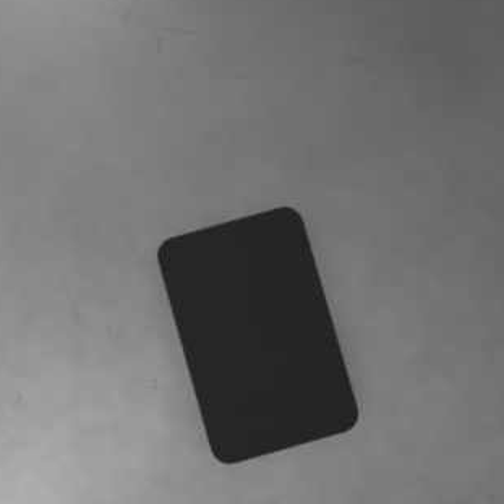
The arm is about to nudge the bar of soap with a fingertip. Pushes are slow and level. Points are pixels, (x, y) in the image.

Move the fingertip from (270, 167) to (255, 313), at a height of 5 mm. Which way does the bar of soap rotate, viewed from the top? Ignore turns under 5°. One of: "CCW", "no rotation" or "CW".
no rotation
